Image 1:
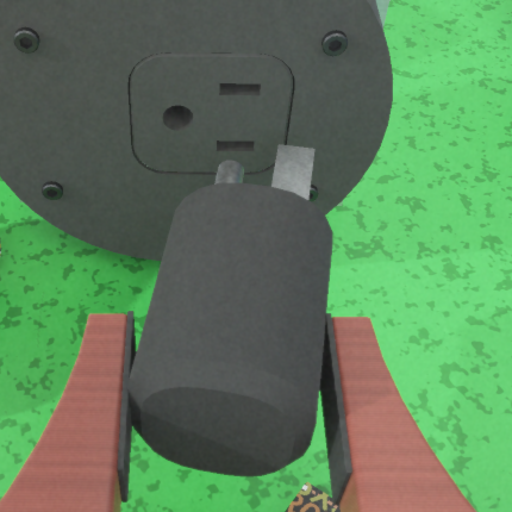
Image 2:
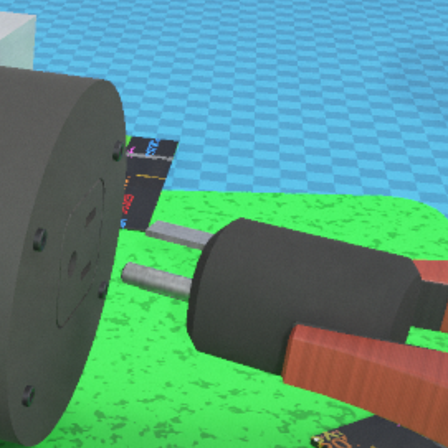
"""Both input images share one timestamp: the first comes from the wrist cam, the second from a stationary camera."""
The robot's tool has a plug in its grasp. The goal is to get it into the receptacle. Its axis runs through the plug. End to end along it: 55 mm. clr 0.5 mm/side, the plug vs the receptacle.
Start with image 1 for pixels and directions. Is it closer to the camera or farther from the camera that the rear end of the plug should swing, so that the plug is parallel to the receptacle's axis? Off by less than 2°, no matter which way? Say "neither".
neither
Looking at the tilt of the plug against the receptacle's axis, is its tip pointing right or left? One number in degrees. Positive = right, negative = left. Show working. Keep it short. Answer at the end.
Tip at [263, 172]
50 mm back along its center line: [221, 405]
If it were straight, that would be at [282, 411]
The difference has a component of 60.8 px left
At about 7.1 px/mm, that's 60.8 / 7.1 = 8.6 mm
Its rear end leans asin(8.6 / 50) = 10° that way, so its tip points right
So: +10
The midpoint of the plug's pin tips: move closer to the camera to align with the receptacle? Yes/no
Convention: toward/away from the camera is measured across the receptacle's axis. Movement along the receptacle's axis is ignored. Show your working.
Image 1: tip at [263, 172], receptacle at [209, 118]
Image 2: tip at [136, 262], receptacle at [81, 253]
Let g be the gap along the axis, d the offset away from image 1's camera, and s the offset to the right in image 1
s ≈ 9.3 mm
In image 1 it looks 9.7 mm out along the axis: 0.61 g + 0.79 d - 0.04 s = 9.7
In image 2 it looks 12.0 mm out along the axis: 0.97 g + 0.12 d + 0.2 s = 12.0
Solving: g = 9.8 mm, d = 5.2 mm
So: yes
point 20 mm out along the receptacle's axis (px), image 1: [211, 193]
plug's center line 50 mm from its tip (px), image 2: [374, 326]
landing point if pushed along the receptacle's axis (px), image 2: [92, 253]
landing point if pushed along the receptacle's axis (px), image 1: [260, 137]
